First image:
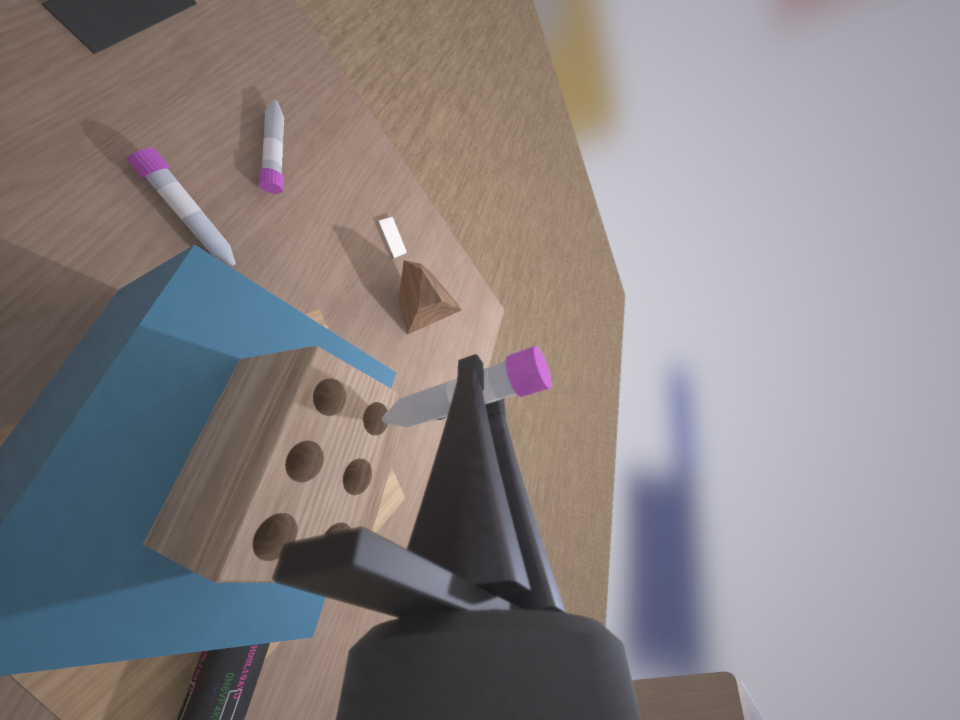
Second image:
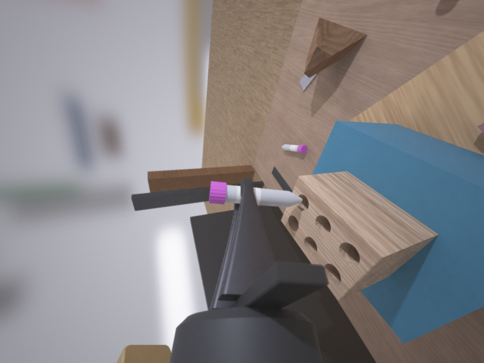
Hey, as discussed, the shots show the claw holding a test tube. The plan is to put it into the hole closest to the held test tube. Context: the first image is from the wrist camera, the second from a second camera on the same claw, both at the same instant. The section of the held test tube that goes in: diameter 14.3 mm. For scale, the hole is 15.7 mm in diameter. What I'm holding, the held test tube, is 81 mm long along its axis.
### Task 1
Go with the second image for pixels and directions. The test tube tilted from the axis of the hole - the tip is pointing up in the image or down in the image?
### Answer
Down
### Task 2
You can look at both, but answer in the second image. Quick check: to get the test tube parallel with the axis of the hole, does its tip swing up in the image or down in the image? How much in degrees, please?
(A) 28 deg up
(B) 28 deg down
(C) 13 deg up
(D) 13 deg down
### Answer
C
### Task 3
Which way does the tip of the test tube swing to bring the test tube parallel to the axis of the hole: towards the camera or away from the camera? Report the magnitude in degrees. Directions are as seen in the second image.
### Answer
10 deg away
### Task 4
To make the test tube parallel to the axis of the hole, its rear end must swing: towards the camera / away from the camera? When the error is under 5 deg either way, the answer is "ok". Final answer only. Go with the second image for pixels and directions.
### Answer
Towards
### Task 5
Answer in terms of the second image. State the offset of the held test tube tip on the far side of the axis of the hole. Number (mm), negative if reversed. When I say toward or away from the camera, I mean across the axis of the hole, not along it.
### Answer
-2
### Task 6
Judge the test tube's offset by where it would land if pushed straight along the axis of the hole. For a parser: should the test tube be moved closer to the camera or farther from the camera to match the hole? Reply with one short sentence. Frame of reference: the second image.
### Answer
It should be moved farther from the camera.
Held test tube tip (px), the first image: (384, 419)
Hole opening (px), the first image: (376, 418)
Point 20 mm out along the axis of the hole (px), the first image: (407, 418)
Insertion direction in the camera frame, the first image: [-0.85, 0.08, 0.53]
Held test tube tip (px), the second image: (301, 200)
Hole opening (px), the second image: (302, 203)
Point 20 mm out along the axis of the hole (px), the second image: (284, 206)
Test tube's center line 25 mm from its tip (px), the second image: (275, 197)
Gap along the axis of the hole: 2 mm
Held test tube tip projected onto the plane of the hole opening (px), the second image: (303, 200)
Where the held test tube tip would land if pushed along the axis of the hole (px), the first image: (381, 419)
